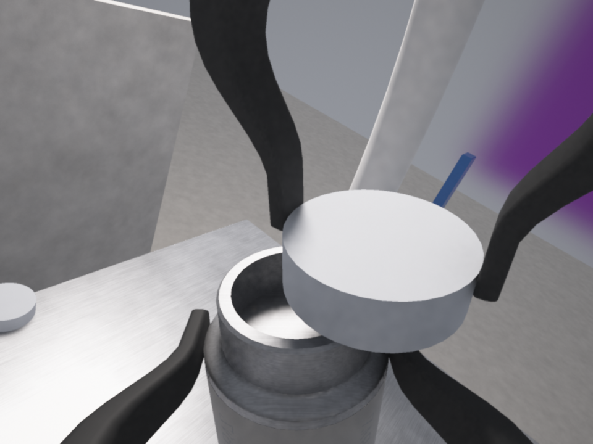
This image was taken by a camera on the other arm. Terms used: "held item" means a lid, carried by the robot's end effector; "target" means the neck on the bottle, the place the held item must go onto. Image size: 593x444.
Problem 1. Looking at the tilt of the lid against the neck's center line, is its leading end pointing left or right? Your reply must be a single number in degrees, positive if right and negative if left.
-1
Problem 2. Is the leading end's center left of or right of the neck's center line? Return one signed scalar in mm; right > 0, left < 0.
21
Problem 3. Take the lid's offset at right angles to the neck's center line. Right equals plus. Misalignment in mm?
21 mm
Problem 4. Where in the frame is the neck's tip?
(296, 288)
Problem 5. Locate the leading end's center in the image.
(372, 281)
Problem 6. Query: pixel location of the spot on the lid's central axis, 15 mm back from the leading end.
(379, 236)
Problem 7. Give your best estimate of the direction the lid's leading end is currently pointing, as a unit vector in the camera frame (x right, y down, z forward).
[-0.01, 0.85, 0.53]
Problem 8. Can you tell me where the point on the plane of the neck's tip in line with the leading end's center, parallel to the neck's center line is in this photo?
(371, 292)
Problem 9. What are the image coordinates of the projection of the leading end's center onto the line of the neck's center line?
(296, 278)
